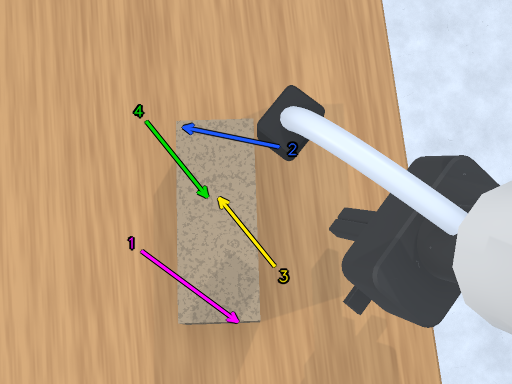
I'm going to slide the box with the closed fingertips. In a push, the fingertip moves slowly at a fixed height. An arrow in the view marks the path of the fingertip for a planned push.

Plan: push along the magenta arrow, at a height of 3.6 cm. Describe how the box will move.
It slides, and turns counterclockwise by about 30° (seen from above).
